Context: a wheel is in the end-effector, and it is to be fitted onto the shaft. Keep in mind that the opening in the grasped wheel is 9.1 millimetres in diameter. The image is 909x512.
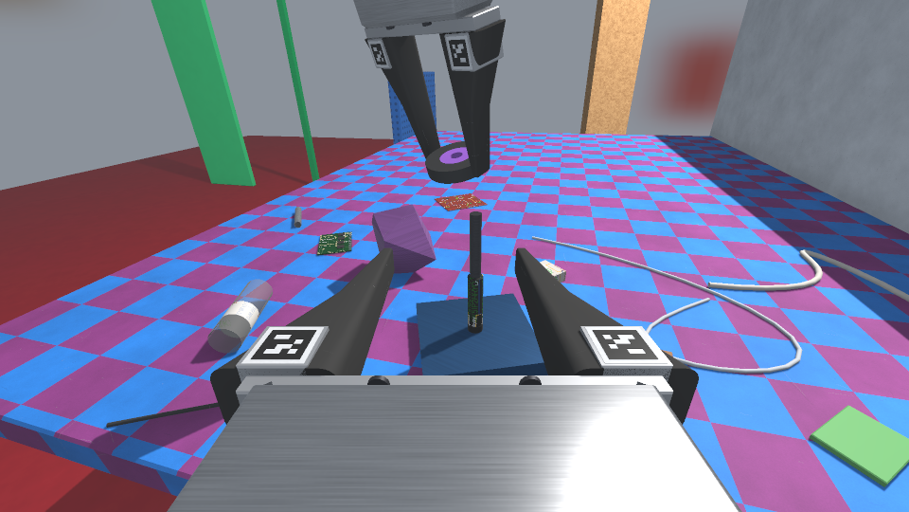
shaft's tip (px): (475, 213)
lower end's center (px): (459, 167)
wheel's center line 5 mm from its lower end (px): (457, 161)
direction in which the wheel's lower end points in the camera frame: [0.22, 0.75, 0.63]
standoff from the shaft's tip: 31 mm
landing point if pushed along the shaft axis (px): (459, 209)
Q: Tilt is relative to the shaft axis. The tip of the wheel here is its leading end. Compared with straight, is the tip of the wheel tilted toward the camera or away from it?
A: The tip is tilted 13° away from the camera.
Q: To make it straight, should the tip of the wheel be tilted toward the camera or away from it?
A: The tip should be tilted 13° toward the camera.
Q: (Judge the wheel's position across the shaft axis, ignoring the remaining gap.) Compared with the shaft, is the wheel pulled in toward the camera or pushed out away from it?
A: Pushed out
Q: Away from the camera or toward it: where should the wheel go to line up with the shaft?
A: Toward it
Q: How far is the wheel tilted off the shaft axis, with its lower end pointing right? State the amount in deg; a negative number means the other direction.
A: 11
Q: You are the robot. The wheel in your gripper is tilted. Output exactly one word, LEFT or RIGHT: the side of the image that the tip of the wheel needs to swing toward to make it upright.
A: LEFT
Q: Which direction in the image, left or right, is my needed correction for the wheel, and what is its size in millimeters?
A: Right, 12 mm
